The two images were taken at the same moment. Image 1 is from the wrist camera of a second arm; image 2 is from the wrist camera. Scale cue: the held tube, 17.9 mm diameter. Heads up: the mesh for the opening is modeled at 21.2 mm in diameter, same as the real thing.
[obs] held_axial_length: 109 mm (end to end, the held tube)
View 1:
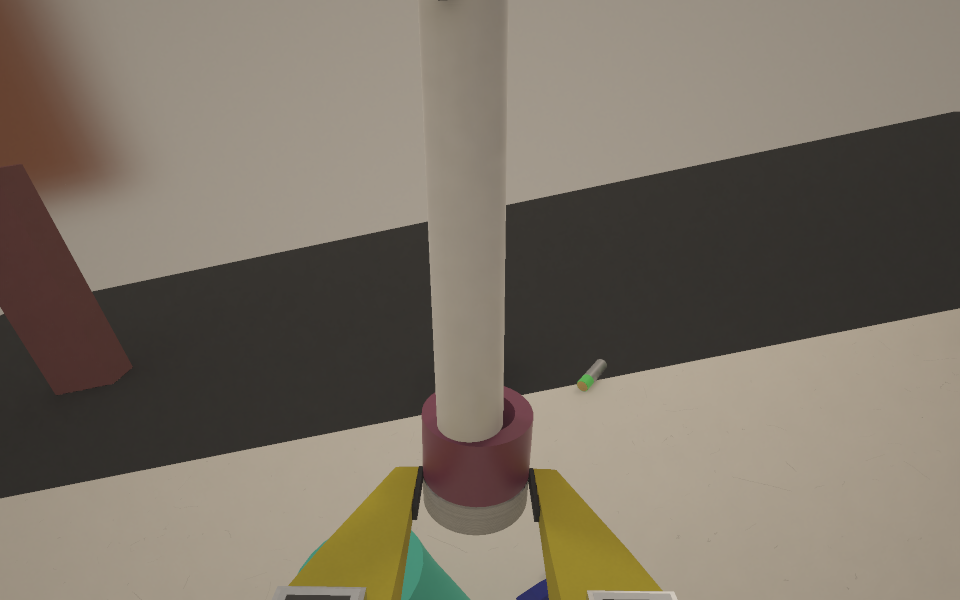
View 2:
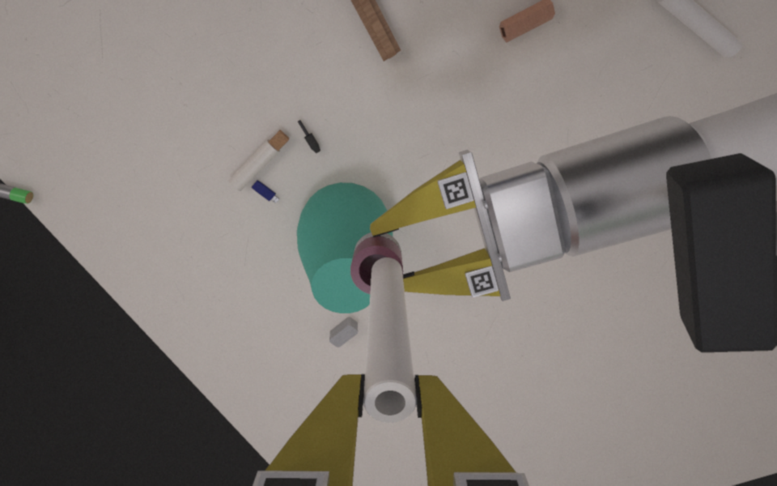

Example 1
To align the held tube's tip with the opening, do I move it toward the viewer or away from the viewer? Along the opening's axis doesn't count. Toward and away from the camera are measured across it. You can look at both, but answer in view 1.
Away

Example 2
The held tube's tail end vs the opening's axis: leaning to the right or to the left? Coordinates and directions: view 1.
Left

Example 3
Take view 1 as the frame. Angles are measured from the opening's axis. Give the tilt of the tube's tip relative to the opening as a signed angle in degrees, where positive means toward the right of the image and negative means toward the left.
+1.9°
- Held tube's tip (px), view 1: [470, 421]
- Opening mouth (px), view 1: [477, 410]
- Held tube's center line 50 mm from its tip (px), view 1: [467, 242]
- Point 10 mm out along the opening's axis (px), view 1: [478, 380]
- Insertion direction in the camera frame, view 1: [-0.03, 0.93, 0.37]
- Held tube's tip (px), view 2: [386, 271]
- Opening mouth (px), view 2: [376, 271]
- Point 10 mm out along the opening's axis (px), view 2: [376, 277]
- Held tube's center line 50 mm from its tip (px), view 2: [387, 314]
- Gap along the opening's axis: 0.4 mm
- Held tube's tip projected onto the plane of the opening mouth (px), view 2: [386, 271]
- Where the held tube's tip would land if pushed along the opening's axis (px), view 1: [470, 422]
